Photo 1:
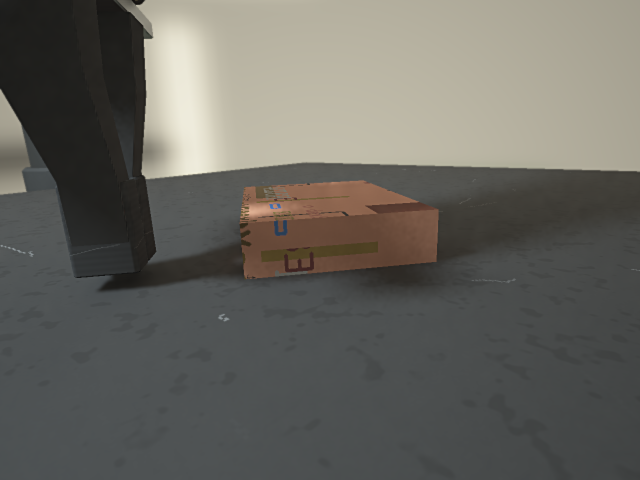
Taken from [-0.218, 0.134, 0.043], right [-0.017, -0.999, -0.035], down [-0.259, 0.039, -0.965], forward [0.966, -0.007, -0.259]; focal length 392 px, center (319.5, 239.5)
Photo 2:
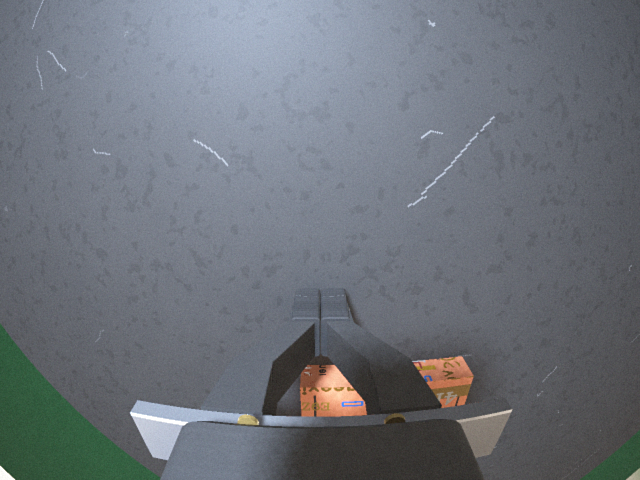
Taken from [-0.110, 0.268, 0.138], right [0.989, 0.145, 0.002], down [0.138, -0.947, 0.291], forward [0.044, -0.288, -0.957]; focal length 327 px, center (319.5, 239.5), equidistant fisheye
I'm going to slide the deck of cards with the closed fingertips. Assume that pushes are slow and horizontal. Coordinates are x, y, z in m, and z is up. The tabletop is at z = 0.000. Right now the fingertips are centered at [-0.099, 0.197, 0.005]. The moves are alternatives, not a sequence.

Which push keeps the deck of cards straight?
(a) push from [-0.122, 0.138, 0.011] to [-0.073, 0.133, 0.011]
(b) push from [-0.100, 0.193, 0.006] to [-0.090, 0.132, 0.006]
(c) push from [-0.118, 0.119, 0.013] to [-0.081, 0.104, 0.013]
(a)

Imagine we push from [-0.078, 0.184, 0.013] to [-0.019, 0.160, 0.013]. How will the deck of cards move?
It slides, and turns clockwise by about 20° (seen from above).

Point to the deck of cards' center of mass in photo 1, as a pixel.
[319, 216]

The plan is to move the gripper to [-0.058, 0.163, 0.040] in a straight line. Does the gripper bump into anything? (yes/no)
no

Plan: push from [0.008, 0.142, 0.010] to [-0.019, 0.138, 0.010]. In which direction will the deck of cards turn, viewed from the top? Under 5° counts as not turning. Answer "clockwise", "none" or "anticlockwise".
none

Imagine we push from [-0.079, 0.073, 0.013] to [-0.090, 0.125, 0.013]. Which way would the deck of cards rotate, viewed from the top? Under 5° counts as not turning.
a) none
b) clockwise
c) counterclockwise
b
